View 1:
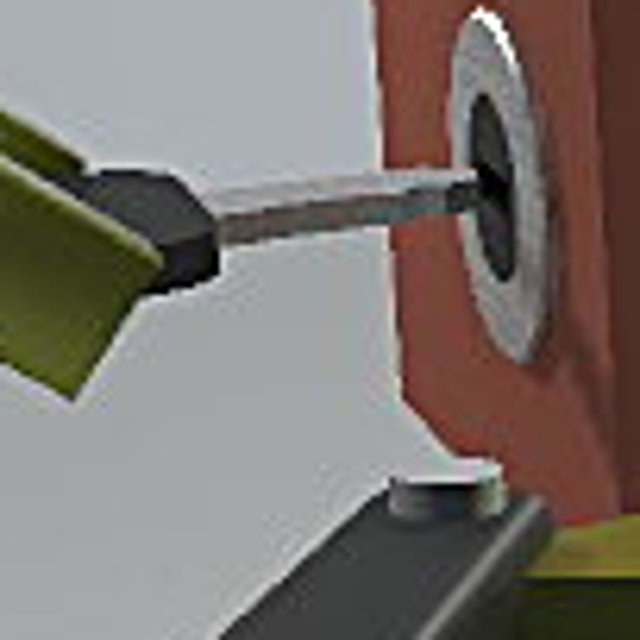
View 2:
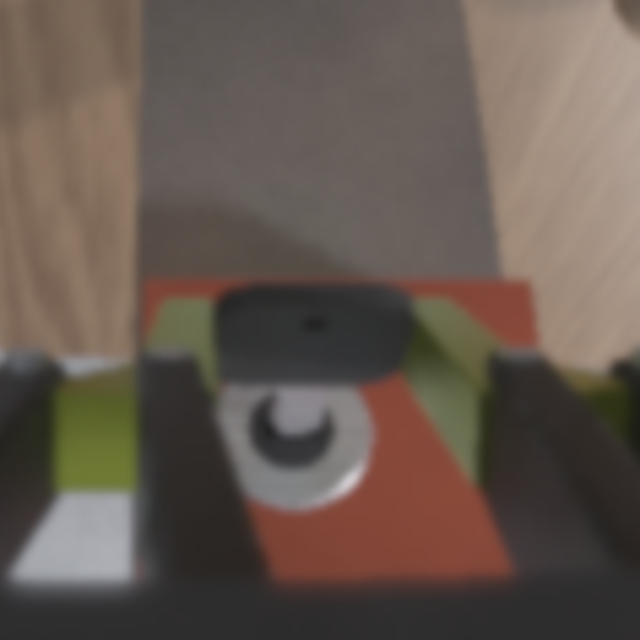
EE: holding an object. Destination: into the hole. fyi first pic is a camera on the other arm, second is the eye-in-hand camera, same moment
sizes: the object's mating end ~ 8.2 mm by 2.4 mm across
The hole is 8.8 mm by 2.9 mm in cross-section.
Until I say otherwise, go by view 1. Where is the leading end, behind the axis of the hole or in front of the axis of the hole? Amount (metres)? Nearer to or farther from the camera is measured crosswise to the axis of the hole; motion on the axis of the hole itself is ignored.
0.0000 m
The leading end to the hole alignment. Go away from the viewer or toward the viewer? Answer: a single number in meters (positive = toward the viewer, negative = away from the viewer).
0.0000
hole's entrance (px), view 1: [493, 188]
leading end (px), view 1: [476, 189]
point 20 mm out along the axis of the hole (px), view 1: [221, 219]
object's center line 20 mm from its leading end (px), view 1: [204, 221]
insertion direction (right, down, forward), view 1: [0.94, -0.13, 0.32]
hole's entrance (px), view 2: [291, 429]
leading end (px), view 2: [292, 426]
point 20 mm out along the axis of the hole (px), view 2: [301, 380]
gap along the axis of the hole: 0.0012 m
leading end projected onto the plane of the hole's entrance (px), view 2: [291, 429]
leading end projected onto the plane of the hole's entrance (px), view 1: [493, 187]
